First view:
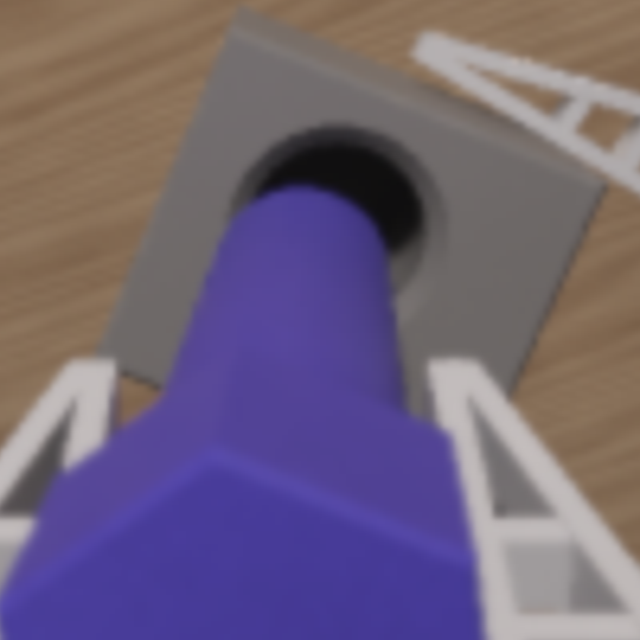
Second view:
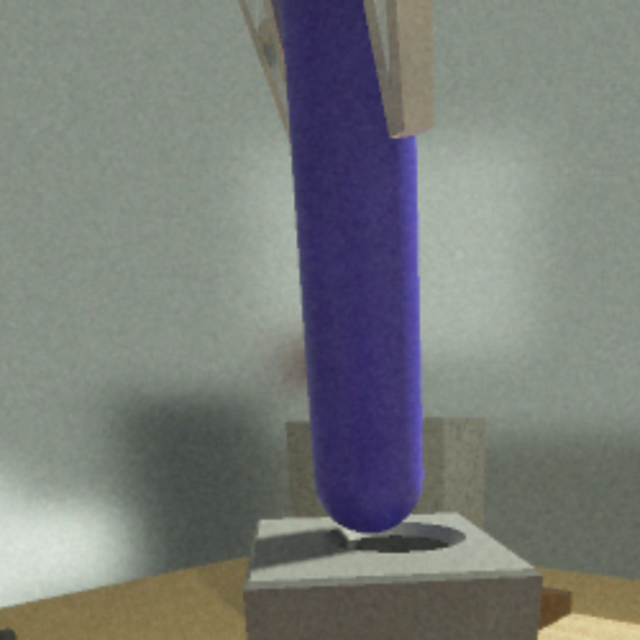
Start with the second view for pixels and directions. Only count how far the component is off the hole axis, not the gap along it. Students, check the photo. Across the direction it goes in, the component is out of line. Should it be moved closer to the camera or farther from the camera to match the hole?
Closer
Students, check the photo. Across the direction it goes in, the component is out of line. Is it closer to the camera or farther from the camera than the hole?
Farther
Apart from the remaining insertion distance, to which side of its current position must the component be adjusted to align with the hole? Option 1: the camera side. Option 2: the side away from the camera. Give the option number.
1
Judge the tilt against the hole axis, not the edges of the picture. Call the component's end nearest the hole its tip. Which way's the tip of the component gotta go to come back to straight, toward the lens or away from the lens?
Away
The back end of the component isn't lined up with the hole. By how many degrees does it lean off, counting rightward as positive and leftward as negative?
-2°
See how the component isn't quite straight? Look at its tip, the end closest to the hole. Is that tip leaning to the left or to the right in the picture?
Right
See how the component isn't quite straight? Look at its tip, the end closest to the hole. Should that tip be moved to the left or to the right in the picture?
Left
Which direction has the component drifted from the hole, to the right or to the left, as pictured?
It has drifted to the left.
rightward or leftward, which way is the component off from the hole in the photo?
leftward
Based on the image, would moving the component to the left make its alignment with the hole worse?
Yes
